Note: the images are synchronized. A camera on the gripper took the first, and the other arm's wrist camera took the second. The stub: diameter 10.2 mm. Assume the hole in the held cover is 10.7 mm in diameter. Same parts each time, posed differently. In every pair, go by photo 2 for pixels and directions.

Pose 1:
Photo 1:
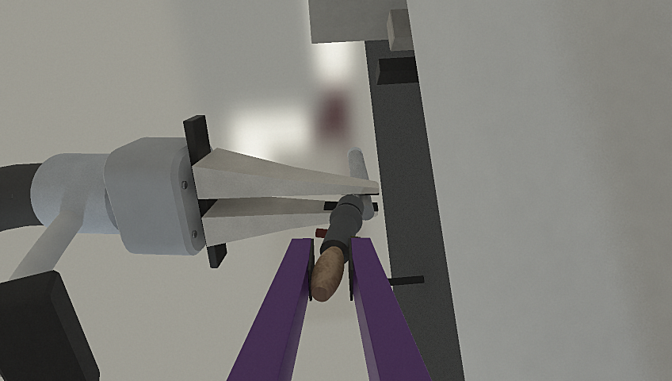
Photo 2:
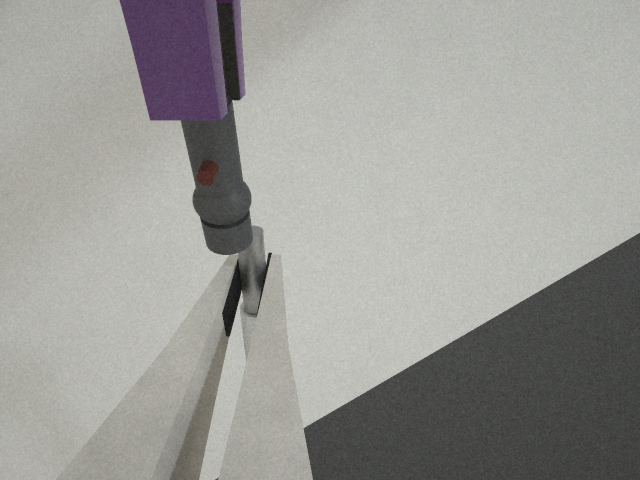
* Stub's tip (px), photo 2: (249, 231)
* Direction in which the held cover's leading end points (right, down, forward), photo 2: [-0.01, 0.76, 0.65]

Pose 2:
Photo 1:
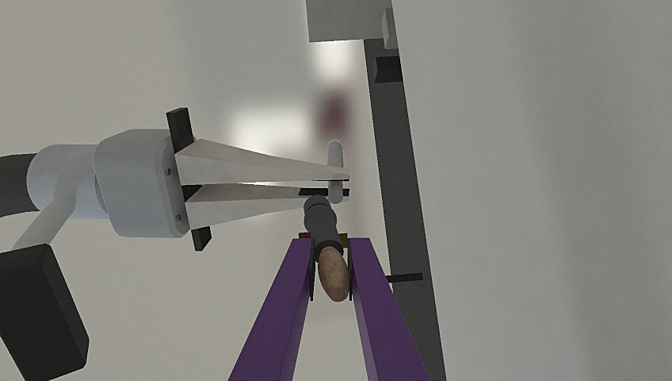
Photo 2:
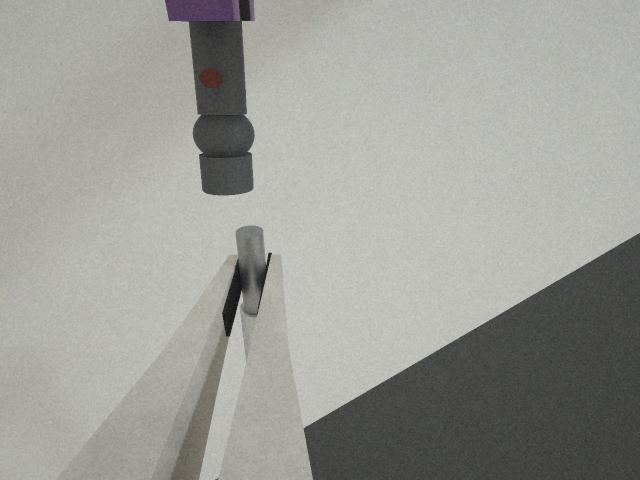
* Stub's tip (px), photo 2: (249, 231)
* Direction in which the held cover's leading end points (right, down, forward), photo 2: [0.00, 0.94, 0.34]

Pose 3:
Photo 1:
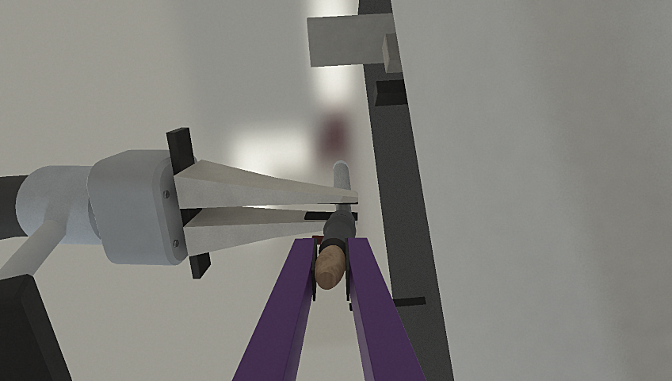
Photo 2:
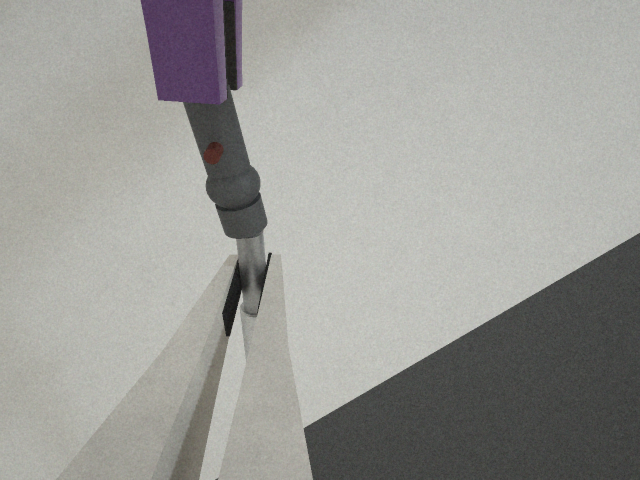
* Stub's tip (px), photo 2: (249, 231)
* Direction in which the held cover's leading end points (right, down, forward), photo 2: [0.15, 0.81, 0.56]

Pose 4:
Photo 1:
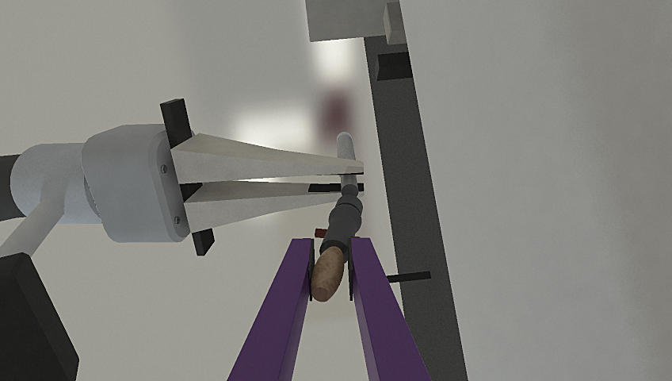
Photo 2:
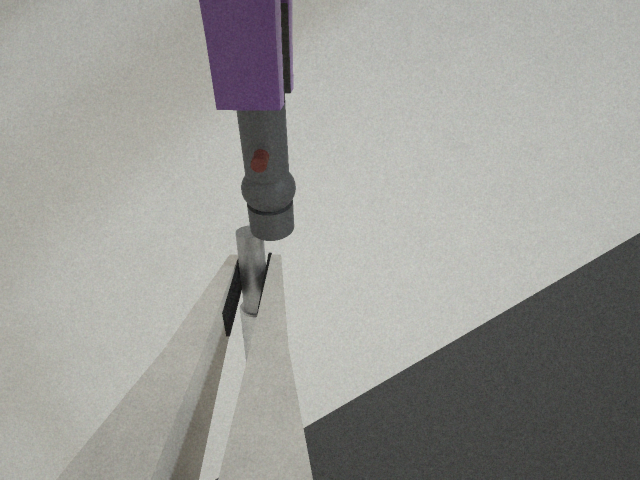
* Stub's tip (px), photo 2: (249, 231)
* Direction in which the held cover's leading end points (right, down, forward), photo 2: [0.00, 0.77, 0.64]

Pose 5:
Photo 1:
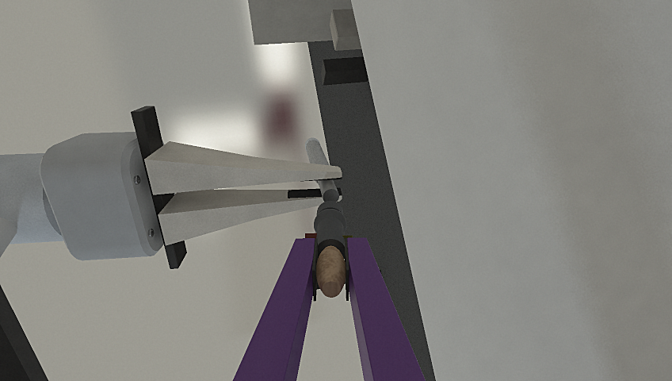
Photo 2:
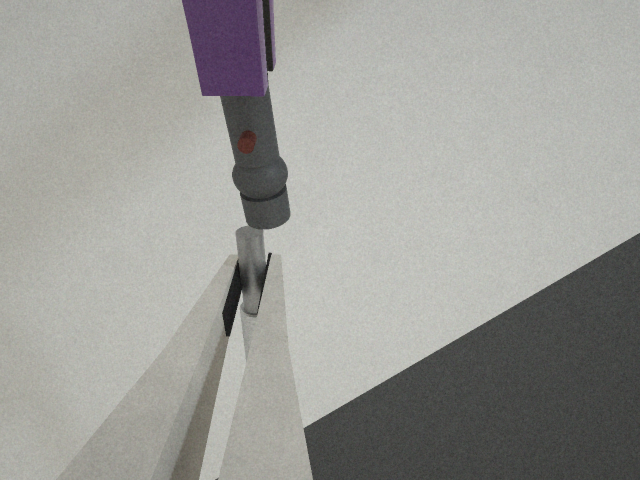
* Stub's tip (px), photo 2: (249, 231)
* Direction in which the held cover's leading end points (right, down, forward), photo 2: [0.08, 0.80, 0.59]
